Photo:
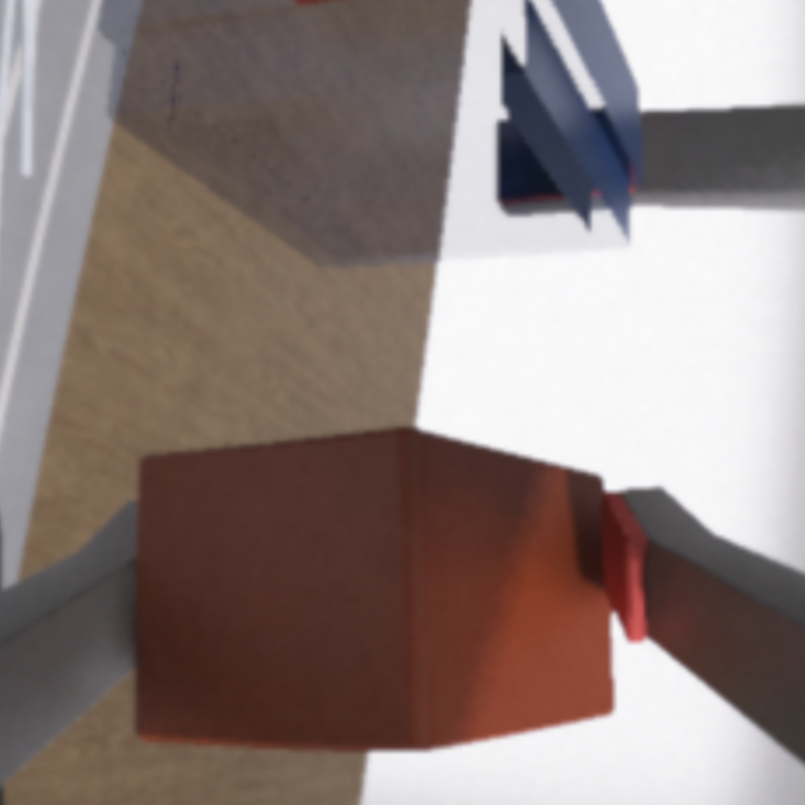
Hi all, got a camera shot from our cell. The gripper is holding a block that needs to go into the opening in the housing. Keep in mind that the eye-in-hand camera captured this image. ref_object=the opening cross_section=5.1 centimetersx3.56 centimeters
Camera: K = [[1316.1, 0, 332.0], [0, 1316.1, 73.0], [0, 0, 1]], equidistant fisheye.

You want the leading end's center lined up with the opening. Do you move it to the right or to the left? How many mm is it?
0.1 mm right
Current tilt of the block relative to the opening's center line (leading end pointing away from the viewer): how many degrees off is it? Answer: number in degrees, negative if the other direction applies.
1
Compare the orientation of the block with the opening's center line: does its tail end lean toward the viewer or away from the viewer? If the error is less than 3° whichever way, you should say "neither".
neither
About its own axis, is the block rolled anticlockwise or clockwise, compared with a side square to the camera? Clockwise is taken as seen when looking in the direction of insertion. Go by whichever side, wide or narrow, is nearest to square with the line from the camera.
Anticlockwise
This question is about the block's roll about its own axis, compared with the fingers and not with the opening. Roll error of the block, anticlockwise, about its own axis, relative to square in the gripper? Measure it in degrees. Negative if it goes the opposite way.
30
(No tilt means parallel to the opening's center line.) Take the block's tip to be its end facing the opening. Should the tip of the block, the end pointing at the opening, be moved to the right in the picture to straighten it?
Yes
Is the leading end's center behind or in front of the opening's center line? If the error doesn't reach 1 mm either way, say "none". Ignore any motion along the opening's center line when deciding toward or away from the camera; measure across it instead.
Behind
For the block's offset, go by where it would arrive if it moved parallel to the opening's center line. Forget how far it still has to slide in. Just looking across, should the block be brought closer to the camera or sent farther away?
closer
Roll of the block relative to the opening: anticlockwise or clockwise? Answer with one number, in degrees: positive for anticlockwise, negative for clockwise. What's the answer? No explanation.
11
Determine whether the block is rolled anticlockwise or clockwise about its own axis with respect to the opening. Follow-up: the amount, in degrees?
11° anticlockwise
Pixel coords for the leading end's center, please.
[389, 468]
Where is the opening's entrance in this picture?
[401, 192]
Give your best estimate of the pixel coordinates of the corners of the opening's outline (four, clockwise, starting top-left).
[159, 127], [493, 93], [595, 242], [338, 259]
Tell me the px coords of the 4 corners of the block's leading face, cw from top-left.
[138, 455], [412, 425], [602, 473], [373, 498]
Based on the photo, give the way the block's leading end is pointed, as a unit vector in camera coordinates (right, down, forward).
[-0.01, -0.91, 0.42]
